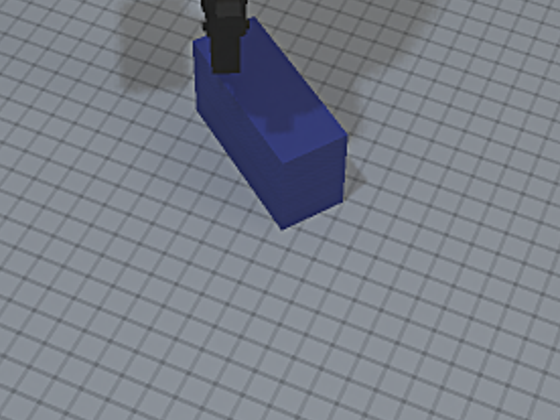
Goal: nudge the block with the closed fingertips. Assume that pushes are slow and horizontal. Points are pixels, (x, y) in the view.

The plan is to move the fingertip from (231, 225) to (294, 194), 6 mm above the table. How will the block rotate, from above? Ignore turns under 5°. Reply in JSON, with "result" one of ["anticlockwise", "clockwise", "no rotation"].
{"result": "anticlockwise"}
